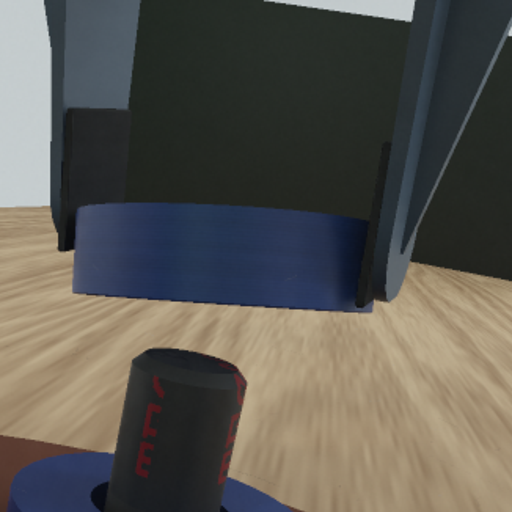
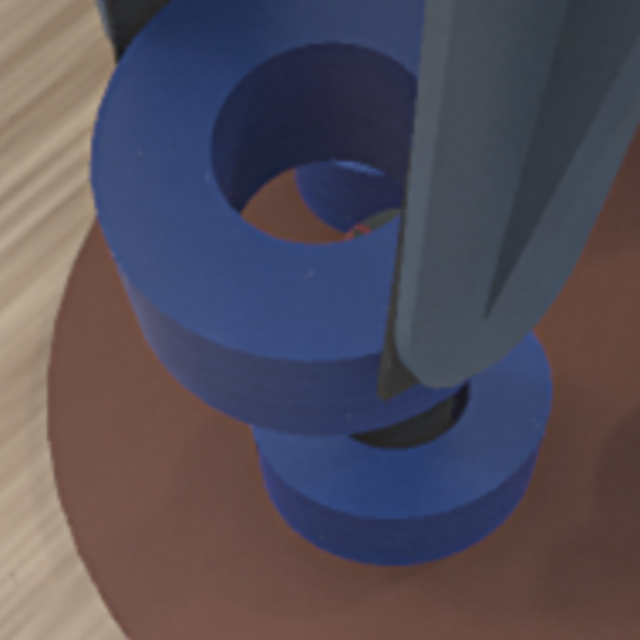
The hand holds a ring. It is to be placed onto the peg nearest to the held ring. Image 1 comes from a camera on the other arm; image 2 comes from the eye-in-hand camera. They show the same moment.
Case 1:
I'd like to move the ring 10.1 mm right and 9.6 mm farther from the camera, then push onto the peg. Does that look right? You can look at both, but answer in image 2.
No. Tilt the ring's rear end 10.1° farther from the camera, pivoting on its lower end. Then make that move, and slide it straight on.
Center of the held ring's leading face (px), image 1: (219, 302)
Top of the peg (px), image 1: (191, 360)
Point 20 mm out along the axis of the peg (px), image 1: (215, 244)
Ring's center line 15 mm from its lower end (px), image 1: (225, 220)
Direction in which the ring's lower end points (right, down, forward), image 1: [-0.06, 0.99, 0.10]
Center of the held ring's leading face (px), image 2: (327, 247)
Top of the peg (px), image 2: (400, 248)
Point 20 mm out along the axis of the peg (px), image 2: (404, 93)
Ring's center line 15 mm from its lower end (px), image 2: (323, 141)
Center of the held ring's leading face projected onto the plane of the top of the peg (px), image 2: (331, 304)
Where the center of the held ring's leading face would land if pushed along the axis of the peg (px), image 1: (210, 348)
